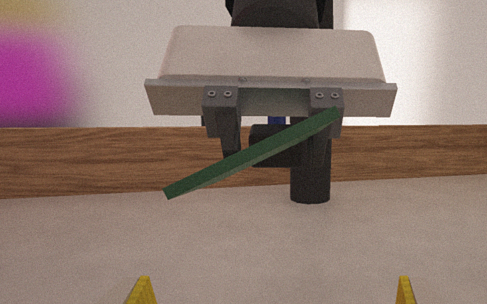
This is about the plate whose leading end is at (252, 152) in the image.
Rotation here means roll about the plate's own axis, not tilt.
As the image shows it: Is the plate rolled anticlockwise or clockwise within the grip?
Anticlockwise
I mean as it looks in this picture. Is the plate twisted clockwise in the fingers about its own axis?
No
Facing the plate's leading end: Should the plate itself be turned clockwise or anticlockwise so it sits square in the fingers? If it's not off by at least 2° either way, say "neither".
Clockwise
